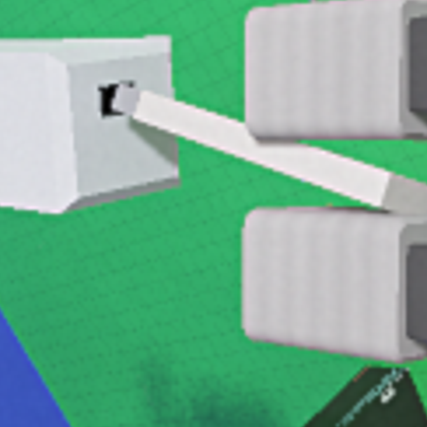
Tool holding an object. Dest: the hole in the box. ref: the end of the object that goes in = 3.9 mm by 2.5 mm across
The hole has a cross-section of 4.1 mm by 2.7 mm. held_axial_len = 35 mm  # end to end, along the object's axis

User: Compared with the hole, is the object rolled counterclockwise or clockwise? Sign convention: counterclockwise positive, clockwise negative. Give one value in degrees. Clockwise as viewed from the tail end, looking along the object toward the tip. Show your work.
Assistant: Across its tip, its midline runs from (125, 112) to (133, 87)
Matched to the hole, that would run from (129, 113) to (130, 87)
So it's rolled about 20° clockwise
So: -20
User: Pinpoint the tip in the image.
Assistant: (129, 100)
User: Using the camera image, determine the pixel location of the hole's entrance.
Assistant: (117, 99)
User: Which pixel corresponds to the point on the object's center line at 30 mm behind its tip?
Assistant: (362, 181)
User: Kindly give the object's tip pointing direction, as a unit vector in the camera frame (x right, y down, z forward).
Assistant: [-0.65, -0.24, 0.72]
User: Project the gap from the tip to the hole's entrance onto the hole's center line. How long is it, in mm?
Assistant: 1.8 mm
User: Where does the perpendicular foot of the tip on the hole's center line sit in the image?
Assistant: (129, 99)
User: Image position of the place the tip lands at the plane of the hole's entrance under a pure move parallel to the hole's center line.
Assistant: (117, 100)
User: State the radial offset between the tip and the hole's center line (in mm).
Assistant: 0.0 mm
